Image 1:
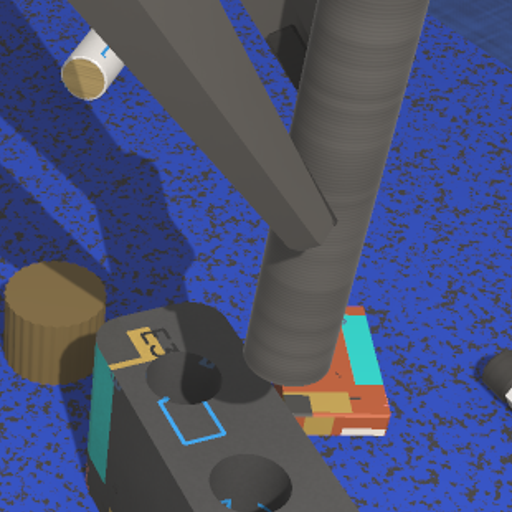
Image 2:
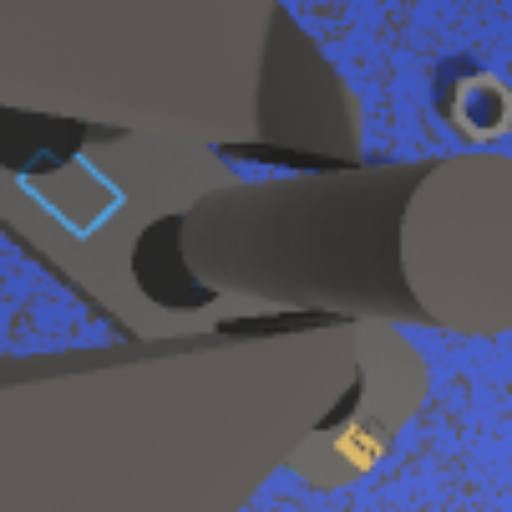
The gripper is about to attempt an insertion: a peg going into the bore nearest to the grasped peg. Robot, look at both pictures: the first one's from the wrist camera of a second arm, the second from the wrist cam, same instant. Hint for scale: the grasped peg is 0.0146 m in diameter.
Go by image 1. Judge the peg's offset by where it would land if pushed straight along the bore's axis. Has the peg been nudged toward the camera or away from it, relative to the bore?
Away from it
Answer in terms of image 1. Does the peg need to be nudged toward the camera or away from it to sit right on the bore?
Toward it
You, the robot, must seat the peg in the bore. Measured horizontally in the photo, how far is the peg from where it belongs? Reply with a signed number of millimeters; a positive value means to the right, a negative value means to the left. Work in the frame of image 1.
+2 mm
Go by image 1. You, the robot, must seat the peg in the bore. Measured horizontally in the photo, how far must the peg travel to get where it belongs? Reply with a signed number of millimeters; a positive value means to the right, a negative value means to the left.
-2 mm
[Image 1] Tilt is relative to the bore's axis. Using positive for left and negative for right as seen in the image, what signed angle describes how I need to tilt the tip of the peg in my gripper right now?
-1.7°
